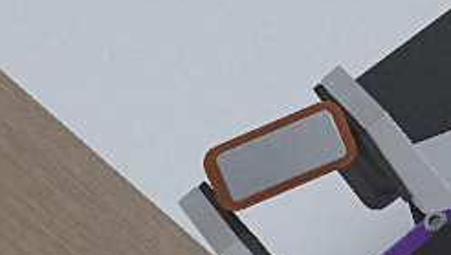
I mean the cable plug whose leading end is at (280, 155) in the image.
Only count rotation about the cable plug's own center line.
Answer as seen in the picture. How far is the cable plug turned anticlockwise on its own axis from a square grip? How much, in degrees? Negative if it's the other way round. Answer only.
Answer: -17

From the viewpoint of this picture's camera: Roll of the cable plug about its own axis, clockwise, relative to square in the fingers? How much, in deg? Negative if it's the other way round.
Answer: +17

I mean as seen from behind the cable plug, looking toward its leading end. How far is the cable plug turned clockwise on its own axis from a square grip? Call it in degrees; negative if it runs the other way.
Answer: -17

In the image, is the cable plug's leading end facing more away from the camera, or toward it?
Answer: Toward

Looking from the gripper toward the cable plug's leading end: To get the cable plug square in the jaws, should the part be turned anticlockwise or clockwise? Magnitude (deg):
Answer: 17 degrees clockwise
